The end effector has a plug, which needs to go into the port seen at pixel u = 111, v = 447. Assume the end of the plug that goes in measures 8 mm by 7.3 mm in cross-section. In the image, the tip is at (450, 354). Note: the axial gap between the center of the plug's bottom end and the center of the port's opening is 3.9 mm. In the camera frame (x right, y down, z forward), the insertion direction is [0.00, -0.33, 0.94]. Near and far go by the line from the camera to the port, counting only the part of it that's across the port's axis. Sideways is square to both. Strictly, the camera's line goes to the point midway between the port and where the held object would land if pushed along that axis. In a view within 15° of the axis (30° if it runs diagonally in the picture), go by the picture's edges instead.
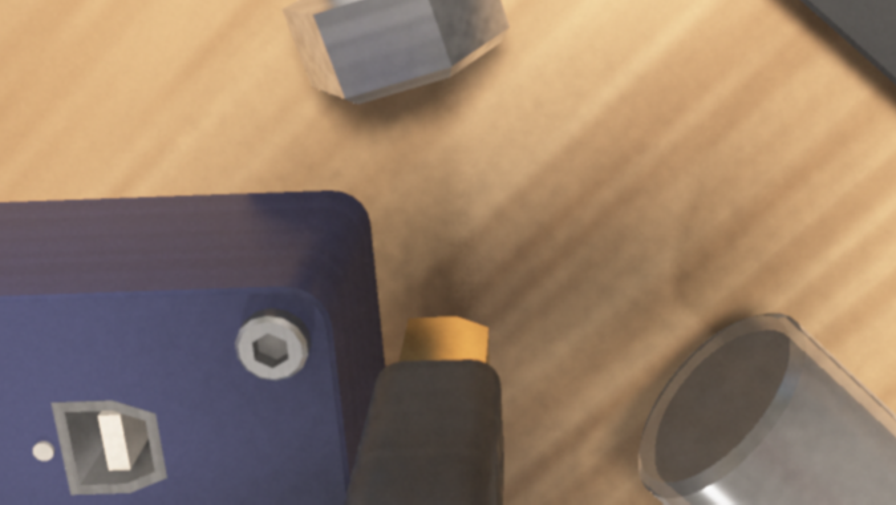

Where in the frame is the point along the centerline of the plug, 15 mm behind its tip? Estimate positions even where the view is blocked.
(438, 441)

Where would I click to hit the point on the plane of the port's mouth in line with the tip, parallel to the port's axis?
(454, 334)

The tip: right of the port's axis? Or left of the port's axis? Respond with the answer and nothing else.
right

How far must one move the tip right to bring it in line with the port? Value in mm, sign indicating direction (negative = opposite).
-26.4

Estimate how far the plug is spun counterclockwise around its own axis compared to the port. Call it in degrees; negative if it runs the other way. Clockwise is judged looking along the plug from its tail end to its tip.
-1

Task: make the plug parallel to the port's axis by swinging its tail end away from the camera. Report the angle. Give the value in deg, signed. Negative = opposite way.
3

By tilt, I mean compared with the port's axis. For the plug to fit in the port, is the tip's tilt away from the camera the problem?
Yes

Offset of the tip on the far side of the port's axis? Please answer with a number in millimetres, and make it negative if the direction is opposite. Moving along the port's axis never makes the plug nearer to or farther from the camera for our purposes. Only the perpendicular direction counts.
-26.0

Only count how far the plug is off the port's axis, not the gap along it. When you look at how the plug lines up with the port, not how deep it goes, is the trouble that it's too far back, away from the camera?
No

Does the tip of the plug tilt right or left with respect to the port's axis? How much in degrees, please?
0°
